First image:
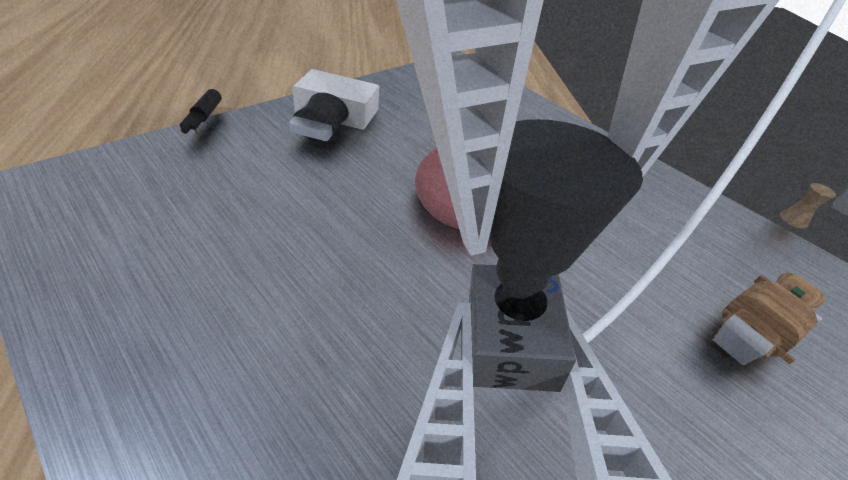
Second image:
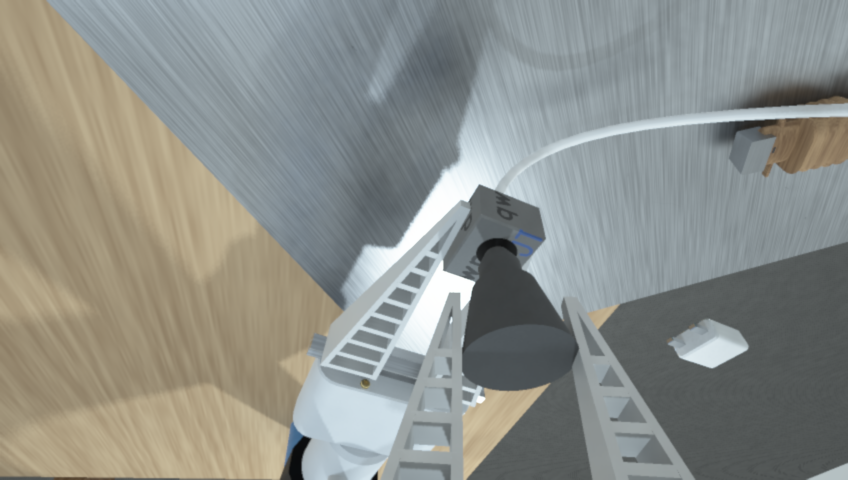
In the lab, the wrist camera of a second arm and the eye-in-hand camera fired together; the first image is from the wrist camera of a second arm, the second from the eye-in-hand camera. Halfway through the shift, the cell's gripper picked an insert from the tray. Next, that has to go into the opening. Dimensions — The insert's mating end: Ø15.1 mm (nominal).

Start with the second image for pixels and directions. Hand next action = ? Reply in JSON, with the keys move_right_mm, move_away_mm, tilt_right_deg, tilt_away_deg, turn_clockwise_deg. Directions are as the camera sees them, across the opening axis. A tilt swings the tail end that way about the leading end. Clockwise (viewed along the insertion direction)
{"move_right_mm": 0.1, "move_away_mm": 2.2, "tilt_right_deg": -5, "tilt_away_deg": -1, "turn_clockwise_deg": 0}
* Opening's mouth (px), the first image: (520, 298)
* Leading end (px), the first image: (517, 287)
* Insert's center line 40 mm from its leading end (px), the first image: (556, 173)
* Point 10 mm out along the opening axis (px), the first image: (526, 277)
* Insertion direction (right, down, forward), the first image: [0.00, 0.70, 0.71]
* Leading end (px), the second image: (496, 255)
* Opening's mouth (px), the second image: (496, 253)
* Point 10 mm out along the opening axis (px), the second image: (498, 272)
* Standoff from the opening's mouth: 3 mm
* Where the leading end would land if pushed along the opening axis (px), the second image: (495, 248)
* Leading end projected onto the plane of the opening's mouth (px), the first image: (515, 293)
